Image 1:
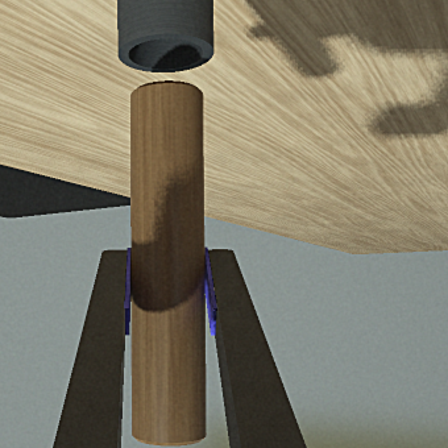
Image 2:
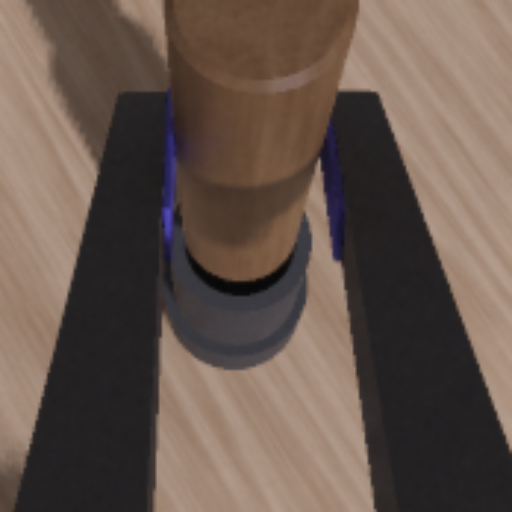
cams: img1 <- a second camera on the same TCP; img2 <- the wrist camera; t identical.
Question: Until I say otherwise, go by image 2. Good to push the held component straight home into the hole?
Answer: Yes. It's lined up and straight, so slide it straight in.
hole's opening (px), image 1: [165, 54]
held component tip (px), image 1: [166, 92]
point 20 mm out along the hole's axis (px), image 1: [166, 135]
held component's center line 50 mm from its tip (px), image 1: [167, 297]
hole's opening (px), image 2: [239, 240]
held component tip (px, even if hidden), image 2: [239, 225]
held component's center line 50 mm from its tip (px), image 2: [249, 119]
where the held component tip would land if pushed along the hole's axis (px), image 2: [238, 239]
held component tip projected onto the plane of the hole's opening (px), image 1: [166, 54]
